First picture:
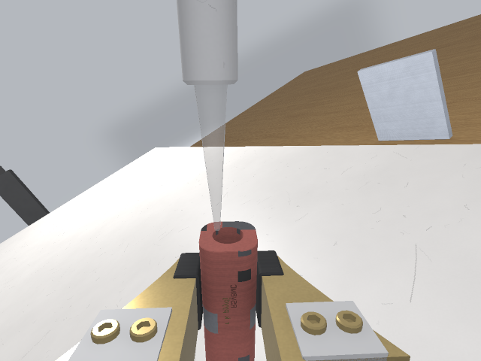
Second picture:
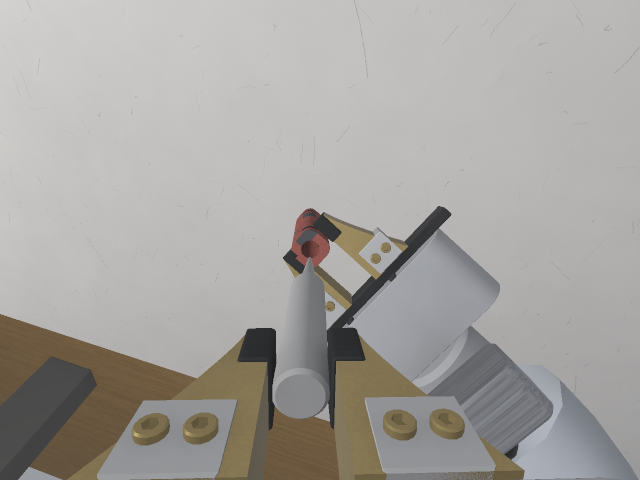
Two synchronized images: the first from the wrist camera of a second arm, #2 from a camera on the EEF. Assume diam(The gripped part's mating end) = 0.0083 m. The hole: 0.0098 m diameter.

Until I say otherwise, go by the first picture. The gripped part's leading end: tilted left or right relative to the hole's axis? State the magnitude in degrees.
1° right
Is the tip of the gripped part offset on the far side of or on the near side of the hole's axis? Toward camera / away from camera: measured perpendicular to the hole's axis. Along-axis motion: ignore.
near side
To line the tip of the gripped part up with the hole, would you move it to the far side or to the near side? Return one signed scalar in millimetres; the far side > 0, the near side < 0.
+2.3
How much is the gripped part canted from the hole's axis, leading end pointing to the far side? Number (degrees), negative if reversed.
-1
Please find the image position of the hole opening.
[227, 234]
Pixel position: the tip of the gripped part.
[217, 229]
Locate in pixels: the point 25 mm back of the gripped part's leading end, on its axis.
[213, 148]
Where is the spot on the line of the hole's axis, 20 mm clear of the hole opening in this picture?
[227, 175]
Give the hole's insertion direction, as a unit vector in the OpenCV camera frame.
[0.00, 0.93, 0.36]
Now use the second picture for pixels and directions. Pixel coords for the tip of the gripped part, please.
[309, 258]
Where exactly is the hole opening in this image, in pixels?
[310, 249]
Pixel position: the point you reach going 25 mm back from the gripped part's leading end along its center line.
[308, 274]
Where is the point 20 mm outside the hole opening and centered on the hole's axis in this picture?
[310, 260]
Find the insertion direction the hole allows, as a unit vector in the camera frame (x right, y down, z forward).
[-0.03, -0.24, 0.97]
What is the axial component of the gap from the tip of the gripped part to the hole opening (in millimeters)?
3.4
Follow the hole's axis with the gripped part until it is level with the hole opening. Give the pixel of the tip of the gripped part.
[309, 256]
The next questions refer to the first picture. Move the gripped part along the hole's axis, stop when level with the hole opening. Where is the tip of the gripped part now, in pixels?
[217, 239]
